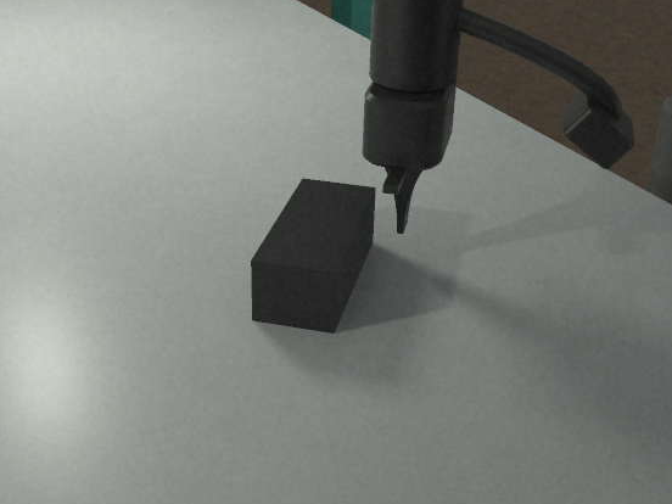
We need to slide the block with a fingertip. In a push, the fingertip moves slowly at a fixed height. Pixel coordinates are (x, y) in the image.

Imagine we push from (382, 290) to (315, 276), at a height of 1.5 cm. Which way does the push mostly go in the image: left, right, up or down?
left

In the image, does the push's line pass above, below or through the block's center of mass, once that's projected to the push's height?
Below it

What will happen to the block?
It slides, and turns clockwise by about 15° (seen from above).
